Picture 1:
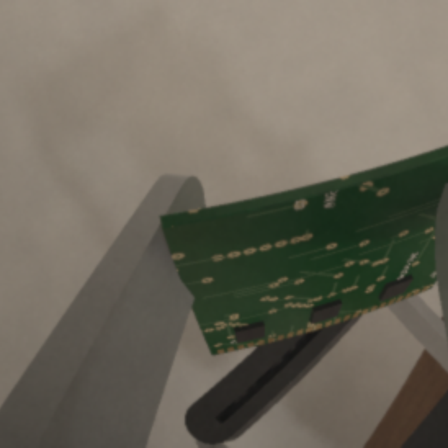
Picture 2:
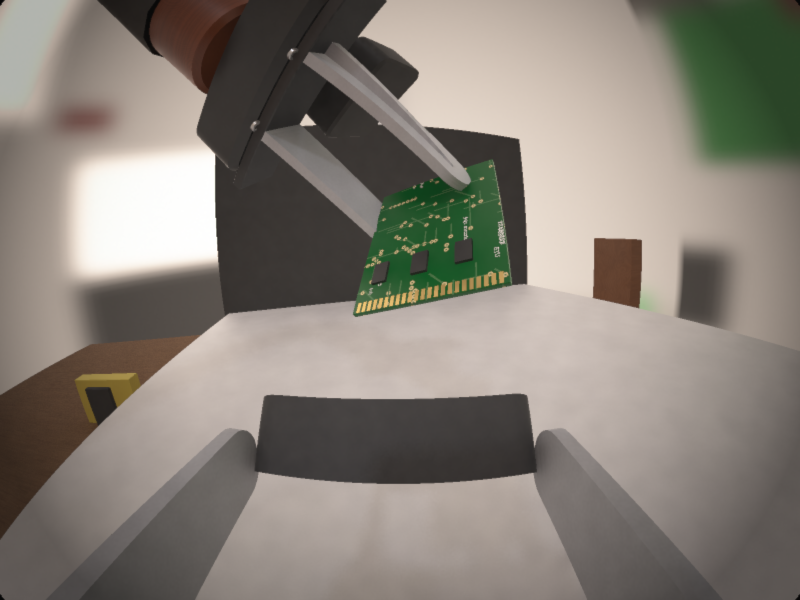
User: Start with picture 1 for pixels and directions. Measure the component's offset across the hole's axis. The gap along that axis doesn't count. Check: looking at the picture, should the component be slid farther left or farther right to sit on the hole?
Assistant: Farther left
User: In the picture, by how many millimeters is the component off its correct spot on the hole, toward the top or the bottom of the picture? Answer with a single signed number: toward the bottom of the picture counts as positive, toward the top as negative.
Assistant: -5 mm
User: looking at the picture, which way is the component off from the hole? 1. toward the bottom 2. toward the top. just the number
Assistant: 2
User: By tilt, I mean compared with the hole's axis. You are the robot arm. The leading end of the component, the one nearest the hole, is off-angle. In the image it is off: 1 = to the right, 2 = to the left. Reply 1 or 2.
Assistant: 2
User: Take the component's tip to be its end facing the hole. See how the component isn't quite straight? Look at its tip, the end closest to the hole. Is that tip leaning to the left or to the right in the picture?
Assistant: Left
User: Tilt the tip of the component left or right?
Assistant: Right
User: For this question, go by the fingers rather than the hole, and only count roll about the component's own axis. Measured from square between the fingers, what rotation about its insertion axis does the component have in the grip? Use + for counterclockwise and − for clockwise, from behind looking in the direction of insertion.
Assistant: 23°
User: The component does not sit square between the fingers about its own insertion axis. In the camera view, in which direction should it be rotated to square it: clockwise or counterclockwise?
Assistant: Clockwise
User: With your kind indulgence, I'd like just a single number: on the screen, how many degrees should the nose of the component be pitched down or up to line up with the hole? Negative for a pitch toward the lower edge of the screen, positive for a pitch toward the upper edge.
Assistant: +6°
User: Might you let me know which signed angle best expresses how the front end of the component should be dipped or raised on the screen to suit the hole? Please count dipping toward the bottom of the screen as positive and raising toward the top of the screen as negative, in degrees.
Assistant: -6°
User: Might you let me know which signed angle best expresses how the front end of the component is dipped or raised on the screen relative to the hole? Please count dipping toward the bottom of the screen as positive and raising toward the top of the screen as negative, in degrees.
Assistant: +6°
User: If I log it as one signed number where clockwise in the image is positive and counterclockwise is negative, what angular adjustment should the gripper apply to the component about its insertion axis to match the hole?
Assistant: -29°
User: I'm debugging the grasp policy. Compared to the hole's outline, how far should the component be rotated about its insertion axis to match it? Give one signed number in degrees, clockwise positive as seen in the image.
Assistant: -29°
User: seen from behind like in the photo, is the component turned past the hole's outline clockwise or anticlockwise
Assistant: clockwise
